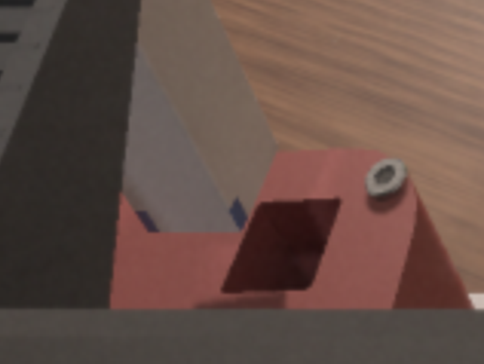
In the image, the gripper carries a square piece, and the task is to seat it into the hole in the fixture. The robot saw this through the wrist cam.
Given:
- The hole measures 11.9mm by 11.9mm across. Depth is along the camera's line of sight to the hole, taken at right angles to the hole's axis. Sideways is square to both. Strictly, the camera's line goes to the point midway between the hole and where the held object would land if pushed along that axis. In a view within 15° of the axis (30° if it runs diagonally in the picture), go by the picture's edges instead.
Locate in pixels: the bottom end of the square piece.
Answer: [215, 186]
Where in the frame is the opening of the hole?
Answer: [283, 243]
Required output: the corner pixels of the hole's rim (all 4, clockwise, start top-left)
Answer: [258, 201], [343, 197], [311, 289], [218, 293]
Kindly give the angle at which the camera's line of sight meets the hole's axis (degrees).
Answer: 39°
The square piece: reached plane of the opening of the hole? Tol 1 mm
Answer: no
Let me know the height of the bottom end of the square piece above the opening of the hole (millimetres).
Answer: 11.1 mm
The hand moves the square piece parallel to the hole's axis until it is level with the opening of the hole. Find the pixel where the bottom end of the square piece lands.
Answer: [248, 233]
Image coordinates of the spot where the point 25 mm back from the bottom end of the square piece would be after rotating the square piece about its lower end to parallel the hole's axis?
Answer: [125, 61]
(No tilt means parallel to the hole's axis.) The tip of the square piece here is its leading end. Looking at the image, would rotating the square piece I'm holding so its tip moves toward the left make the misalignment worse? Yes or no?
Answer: Yes
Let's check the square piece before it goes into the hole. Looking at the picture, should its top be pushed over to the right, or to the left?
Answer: Left
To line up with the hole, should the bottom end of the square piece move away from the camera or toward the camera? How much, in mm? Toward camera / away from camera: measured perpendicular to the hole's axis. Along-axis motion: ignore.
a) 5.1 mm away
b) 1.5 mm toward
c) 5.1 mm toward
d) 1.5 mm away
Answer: c
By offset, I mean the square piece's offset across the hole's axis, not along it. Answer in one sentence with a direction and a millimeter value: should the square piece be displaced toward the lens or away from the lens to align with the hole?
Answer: It should be displaced 5.1 mm toward the lens.
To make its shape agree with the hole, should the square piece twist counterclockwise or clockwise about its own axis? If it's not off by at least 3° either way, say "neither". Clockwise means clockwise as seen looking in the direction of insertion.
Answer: neither
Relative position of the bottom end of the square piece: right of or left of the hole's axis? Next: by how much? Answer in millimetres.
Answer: left, 2.4 mm
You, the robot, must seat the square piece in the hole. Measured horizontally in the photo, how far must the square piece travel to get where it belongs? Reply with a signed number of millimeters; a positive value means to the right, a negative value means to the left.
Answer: +2.4 mm
